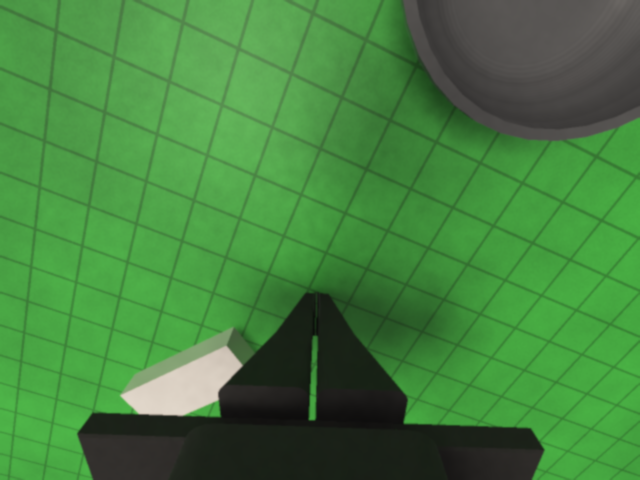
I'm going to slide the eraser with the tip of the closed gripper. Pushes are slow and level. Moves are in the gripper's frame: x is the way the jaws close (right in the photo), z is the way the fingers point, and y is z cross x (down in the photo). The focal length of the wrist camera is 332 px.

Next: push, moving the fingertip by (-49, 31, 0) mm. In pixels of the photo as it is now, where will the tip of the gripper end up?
(205, 355)

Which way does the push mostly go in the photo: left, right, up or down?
left

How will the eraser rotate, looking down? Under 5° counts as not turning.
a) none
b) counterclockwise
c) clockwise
b

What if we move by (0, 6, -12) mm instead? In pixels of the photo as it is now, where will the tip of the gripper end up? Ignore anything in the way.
(315, 333)

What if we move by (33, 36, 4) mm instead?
(384, 365)
